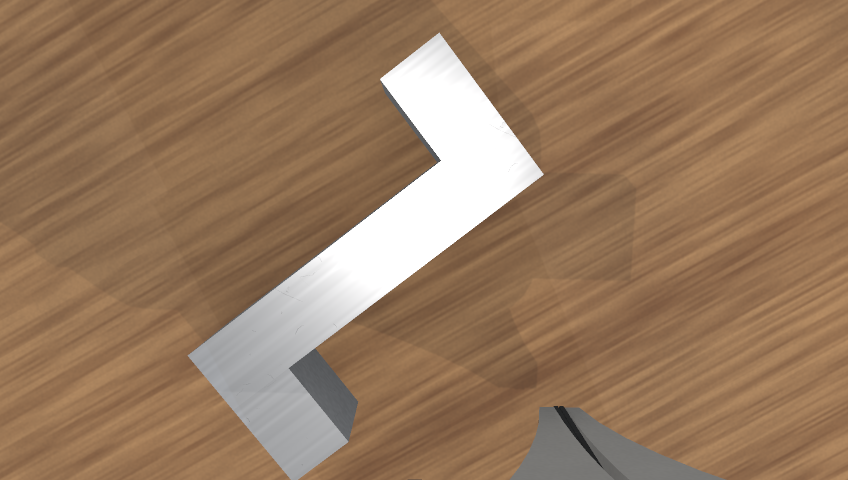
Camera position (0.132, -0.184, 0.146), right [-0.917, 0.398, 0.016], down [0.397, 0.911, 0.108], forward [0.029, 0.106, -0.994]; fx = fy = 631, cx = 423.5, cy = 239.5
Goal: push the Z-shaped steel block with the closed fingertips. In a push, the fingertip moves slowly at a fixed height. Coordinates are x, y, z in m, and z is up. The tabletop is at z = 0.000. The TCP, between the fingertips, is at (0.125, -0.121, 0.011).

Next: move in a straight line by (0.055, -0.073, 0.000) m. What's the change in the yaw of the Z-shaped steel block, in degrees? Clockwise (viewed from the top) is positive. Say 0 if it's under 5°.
42

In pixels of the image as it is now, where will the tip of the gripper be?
(188, 216)

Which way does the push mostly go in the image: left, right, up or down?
left

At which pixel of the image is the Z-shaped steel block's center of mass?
(367, 258)

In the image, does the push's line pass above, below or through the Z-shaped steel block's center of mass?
Below it
